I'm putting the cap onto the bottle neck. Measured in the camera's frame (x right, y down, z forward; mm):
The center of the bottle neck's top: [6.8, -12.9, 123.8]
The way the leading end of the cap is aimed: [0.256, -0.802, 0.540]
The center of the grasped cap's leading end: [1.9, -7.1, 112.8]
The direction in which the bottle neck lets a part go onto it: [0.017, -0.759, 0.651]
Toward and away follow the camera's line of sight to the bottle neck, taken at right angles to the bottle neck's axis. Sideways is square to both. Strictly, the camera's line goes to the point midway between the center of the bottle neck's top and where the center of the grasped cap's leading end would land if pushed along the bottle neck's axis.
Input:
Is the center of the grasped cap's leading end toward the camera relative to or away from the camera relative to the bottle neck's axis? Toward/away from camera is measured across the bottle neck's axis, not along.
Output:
Toward
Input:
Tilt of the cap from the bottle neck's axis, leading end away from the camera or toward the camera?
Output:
Toward
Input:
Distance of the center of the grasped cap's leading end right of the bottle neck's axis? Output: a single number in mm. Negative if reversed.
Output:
-4.6
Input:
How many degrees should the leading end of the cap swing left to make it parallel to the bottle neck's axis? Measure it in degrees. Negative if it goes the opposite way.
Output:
14
